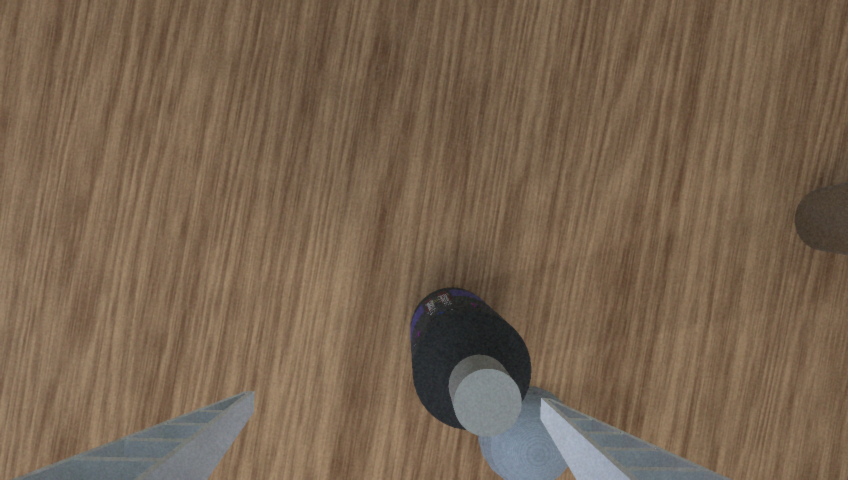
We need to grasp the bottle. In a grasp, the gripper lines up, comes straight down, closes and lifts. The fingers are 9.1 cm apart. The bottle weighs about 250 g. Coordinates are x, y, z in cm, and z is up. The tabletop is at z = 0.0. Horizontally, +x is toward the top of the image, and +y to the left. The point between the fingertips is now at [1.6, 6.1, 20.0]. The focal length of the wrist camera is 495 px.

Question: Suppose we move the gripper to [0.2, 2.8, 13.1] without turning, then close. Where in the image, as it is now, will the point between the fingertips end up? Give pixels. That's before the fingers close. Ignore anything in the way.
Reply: [474, 382]

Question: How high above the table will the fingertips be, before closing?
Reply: 13.1 cm

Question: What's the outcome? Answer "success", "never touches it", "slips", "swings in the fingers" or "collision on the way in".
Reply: success
